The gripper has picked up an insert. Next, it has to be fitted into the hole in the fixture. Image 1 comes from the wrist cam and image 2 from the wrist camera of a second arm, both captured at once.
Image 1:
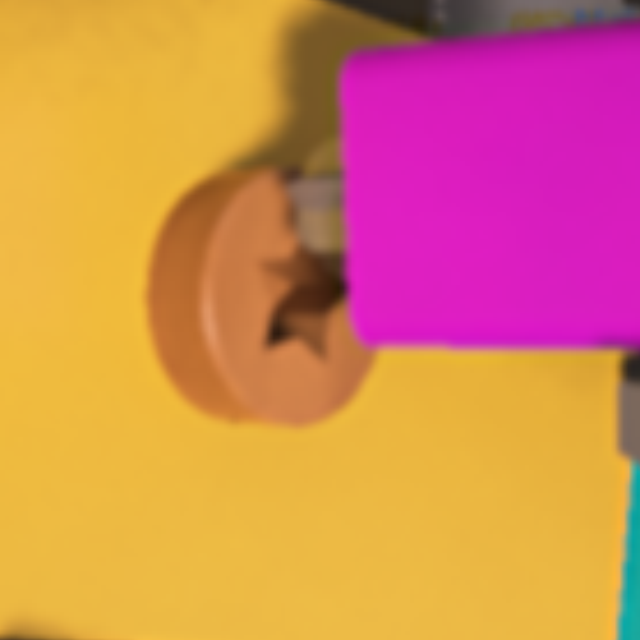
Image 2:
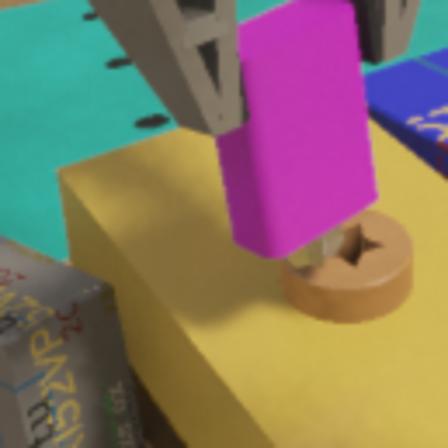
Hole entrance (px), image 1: (302, 296)
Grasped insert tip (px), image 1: (311, 201)
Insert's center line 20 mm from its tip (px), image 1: (573, 188)
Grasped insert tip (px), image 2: (313, 257)
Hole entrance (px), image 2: (346, 244)
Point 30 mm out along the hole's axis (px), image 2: (341, 54)
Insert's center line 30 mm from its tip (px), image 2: (280, 53)
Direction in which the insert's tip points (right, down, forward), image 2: [0.14, 0.90, 0.41]
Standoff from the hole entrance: 0.2 cm
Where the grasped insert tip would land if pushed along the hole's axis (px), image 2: (313, 268)
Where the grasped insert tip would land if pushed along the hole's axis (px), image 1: (292, 202)
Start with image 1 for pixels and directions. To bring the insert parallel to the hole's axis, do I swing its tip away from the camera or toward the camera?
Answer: Away
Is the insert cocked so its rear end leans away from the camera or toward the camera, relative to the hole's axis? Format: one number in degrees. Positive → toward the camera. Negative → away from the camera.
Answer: -8.1
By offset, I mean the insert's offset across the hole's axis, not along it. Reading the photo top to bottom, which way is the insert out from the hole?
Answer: Toward the top
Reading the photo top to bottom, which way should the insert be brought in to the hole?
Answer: Toward the bottom
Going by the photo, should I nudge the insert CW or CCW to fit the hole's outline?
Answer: Nudge it 11.7° CW.
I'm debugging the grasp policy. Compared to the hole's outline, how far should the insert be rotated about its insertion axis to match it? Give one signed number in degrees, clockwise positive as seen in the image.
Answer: 11.7°
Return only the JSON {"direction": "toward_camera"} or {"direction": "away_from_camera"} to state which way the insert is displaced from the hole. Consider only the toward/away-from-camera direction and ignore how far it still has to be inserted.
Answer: {"direction": "toward_camera"}
